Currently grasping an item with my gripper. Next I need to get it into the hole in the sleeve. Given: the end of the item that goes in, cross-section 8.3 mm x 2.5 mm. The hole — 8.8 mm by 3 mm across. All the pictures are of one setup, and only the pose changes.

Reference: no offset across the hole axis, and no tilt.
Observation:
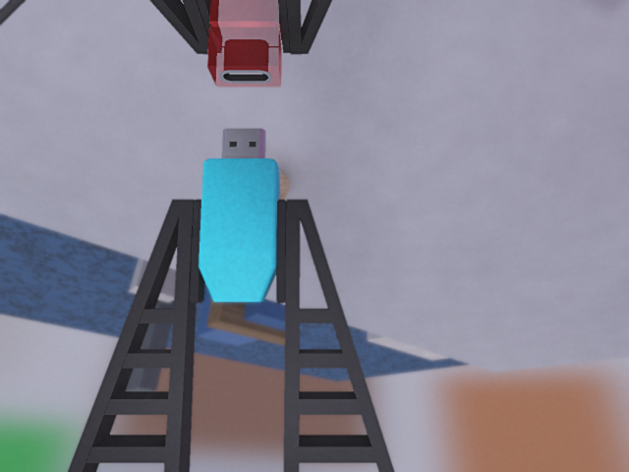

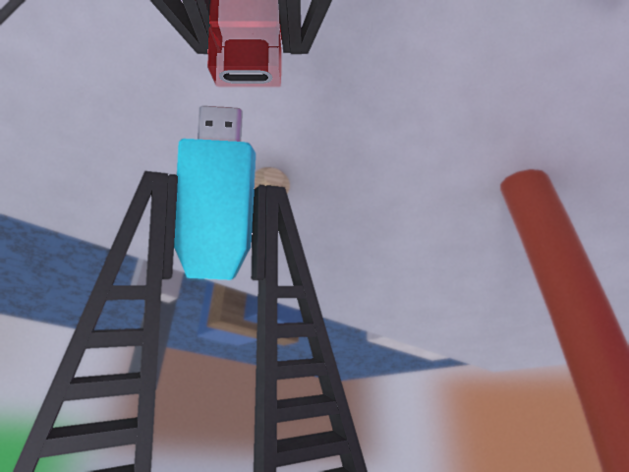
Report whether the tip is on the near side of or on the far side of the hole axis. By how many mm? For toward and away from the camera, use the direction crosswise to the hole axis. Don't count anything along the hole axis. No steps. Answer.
0 mm
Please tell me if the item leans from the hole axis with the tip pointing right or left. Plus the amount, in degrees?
1 degree right
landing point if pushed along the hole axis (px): [222, 74]

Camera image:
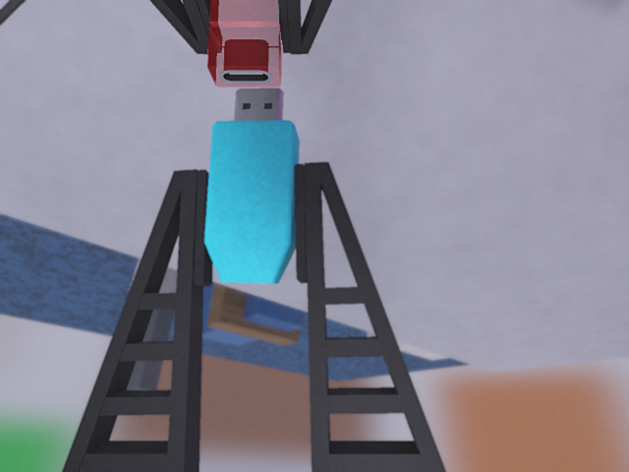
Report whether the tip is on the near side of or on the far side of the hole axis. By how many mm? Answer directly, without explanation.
10 mm to the near side
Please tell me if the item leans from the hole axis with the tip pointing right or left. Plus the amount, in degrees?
1 degree right
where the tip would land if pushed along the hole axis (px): [260, 48]

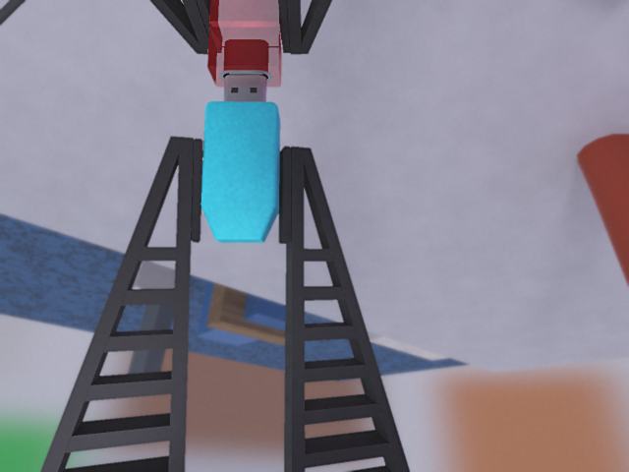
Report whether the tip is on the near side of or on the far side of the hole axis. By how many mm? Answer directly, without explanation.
0 mm
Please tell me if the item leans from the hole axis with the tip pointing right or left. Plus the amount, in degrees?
0 degrees
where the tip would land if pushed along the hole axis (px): [245, 76]

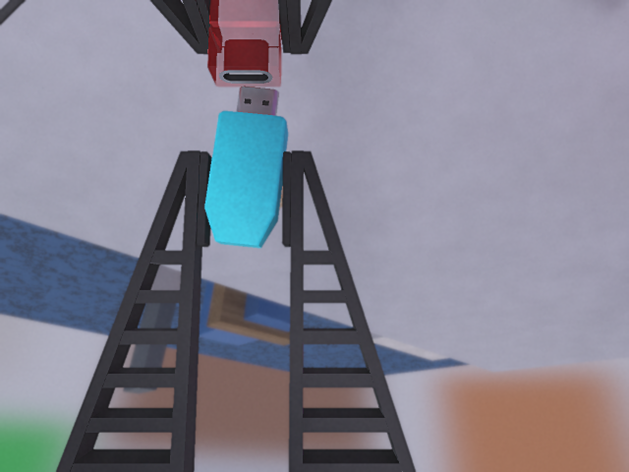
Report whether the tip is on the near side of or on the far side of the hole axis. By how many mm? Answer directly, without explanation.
4 mm to the far side
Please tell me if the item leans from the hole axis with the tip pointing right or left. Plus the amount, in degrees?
6 degrees right
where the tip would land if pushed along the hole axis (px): [259, 87]

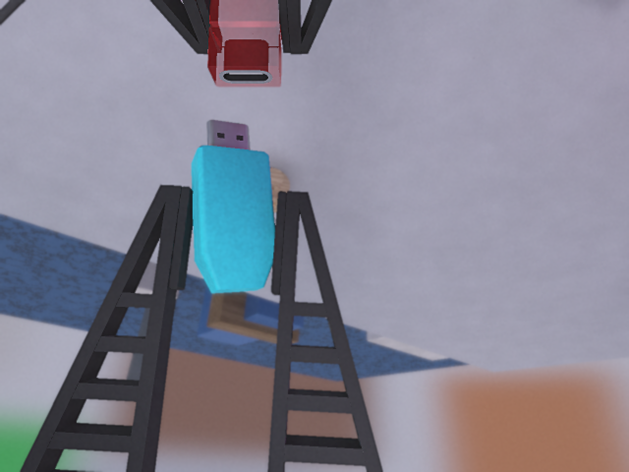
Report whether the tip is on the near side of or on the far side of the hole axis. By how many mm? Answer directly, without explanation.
2 mm to the far side
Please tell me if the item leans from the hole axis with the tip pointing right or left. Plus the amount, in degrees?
5 degrees left
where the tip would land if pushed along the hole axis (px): [229, 79]

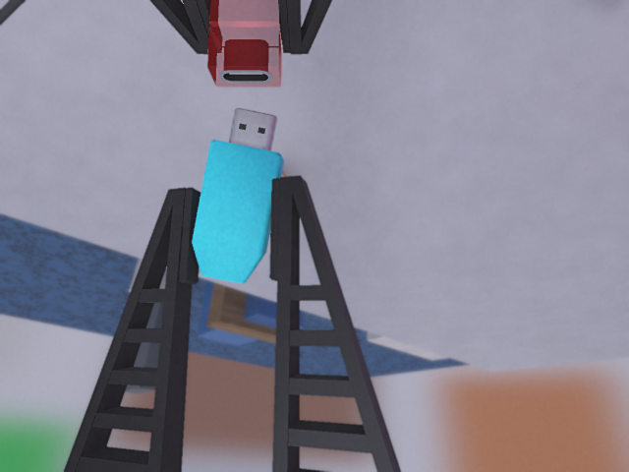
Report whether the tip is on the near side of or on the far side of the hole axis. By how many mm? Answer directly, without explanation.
1 mm to the near side
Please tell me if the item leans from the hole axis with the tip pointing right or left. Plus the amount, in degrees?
9 degrees right
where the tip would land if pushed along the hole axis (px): [257, 74]

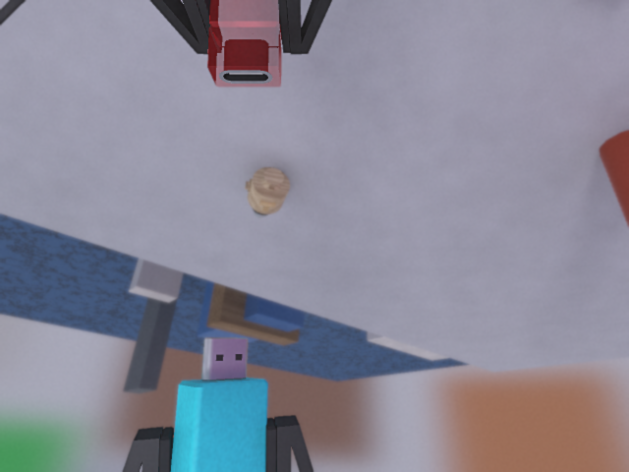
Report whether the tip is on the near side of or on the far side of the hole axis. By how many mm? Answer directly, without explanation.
0 mm
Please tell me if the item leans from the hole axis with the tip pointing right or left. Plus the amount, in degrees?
1 degree right
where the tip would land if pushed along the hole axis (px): [235, 77]
